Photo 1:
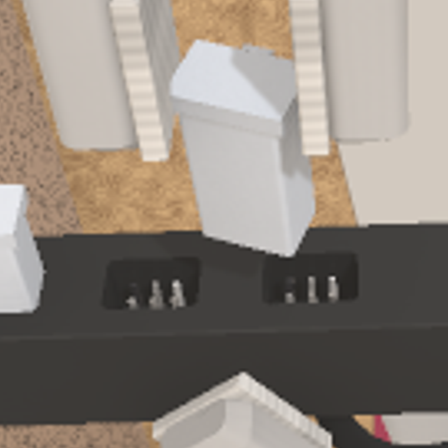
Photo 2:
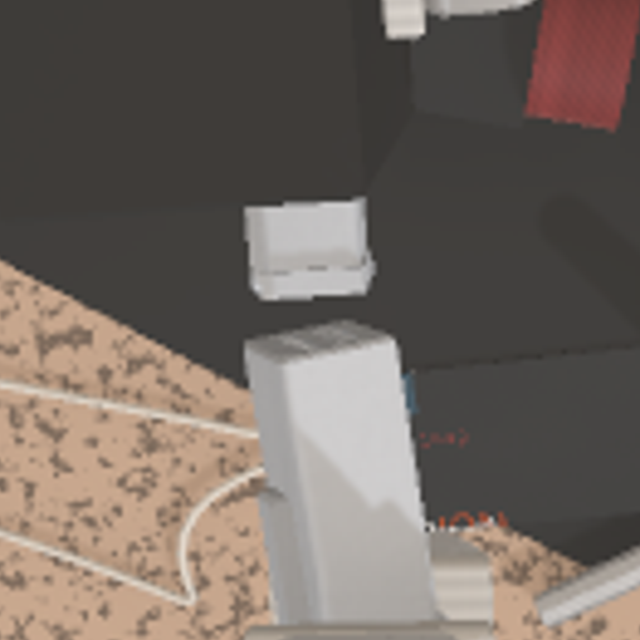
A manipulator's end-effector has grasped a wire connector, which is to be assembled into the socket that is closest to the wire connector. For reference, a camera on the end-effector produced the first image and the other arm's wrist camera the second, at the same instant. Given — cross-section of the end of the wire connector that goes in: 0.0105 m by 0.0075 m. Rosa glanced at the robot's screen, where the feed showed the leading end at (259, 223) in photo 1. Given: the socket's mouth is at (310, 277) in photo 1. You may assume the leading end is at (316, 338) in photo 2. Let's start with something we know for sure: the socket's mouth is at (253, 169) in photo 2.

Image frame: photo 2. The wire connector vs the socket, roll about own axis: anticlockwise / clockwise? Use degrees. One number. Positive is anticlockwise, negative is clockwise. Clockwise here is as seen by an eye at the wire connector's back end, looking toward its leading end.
-20

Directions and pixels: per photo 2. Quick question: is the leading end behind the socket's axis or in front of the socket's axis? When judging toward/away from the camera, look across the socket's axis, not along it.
behind

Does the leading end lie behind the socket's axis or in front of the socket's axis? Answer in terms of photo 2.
behind

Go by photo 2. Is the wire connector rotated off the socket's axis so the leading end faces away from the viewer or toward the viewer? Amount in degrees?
away, 1 deg

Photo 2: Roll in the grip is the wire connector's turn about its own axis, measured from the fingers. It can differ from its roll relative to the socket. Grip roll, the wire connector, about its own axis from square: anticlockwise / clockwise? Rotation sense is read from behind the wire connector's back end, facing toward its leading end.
clockwise

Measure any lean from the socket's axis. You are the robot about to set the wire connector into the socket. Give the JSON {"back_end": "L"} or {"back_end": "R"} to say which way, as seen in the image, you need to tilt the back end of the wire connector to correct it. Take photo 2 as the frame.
{"back_end": "L"}

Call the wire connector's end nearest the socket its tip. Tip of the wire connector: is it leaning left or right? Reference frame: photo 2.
Left.
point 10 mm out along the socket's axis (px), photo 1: (303, 213)
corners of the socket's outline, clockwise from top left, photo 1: (263, 254), (357, 251), (358, 301), (261, 304)
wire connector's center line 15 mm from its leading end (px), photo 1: (243, 118)
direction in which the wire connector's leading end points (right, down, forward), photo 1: [0.02, 0.53, 0.84]
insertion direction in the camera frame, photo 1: [0.02, 0.60, 0.80]
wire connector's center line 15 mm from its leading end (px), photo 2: (354, 567)
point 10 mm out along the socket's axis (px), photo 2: (269, 336)
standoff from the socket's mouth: 11 mm
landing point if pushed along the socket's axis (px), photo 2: (301, 160)
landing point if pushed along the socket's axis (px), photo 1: (269, 294)

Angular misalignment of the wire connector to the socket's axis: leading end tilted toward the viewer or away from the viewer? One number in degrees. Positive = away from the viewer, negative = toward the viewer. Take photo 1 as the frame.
5
